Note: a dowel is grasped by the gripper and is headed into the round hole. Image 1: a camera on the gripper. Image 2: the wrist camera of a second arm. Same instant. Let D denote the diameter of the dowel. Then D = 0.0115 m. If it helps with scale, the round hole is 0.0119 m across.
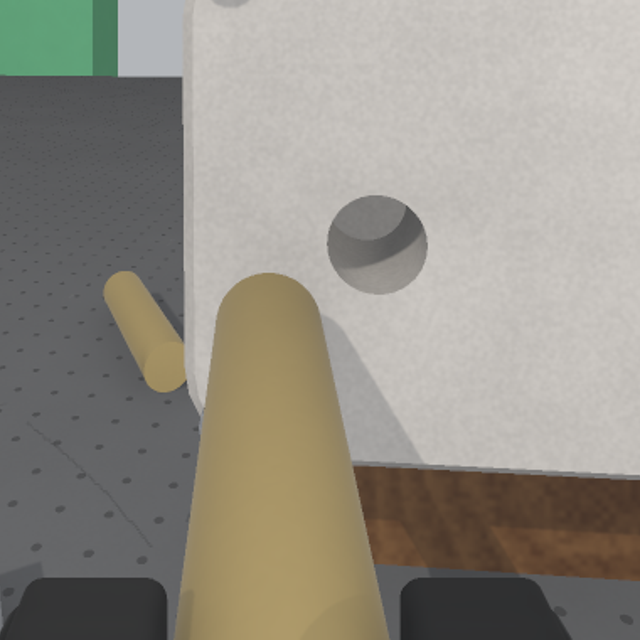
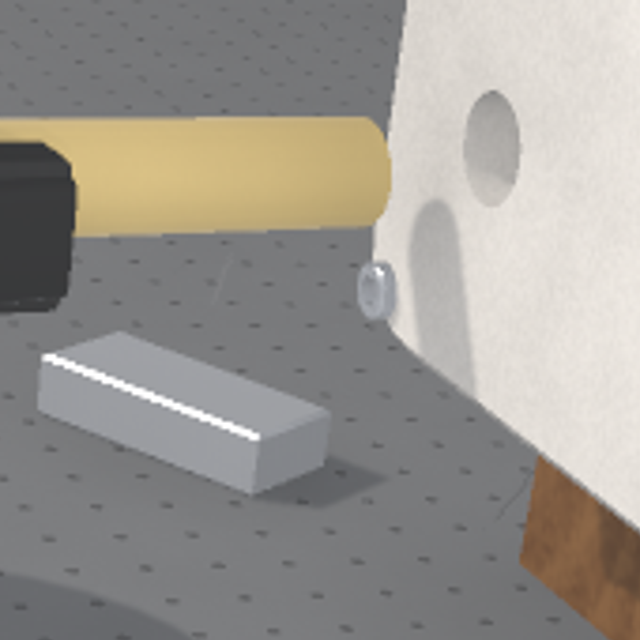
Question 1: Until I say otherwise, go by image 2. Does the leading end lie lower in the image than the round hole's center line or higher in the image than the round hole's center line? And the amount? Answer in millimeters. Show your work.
Leading end at (362, 171), round hole at (491, 149)
Gap along the axis ≈ 8.0 mm
Pushed straight in, it lands at (427, 172)
Its miss has a component of 24.4 px toward the bottom of the picture
Scale that way ≈ 9.69 px/mm
Offset = 24.4 / 9.69 = 2.5 mm
Answer: Lower, 2.5 mm
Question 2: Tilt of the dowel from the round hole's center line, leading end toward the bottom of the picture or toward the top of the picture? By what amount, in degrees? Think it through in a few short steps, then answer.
Leading end at (362, 171)
30 mm back along its center line: (112, 177)
If it were straight, that would be at (101, 168)
The difference has a component of 8.8 px toward the bottom of the picture
At about 10.16 px/mm, that's 8.8 / 10.16 = 0.9 mm
Its rear end leans asin(0.9 / 30) = 2° that way, so its leading end points toward the top of the picture
Answer: Up, 2°
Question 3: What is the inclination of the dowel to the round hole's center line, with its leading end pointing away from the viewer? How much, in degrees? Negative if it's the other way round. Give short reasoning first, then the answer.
If it were straight, the dowel would be seen about 62° from end-on
It's seen about 57° from end-on
Its rear end leans 62 - 57 = 5° toward the viewer, so its leading end points away from the viewer
Answer: 5
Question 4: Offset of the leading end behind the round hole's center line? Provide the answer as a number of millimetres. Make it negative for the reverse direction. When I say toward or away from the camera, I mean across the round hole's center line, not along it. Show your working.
Image 2: leading end at (362, 171), round hole at (491, 149)
Image 1: leading end at (268, 325), round hole at (377, 244)
Let g be the gap along the axis, d the offset away from image 2's camera, and s the offset downward in image 2
s ≈ 2.5 mm
In image 2 it looks 13.8 mm out along the axis: 0.86 g + 0.5 d = 13.8
In image 1 it looks -13.6 mm across the axis (right is positive): -1.0 d + 0.07 s = -13.6
Solving: g = 8.0 mm, d = 13.8 mm
Answer: 13.8
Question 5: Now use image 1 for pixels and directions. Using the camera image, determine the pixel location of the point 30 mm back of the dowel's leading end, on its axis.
(276, 525)
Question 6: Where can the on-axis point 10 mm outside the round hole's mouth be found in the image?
(384, 275)
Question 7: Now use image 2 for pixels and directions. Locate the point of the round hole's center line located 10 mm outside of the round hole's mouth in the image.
(407, 147)
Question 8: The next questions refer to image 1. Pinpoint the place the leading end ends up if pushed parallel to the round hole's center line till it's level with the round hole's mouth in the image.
(273, 296)
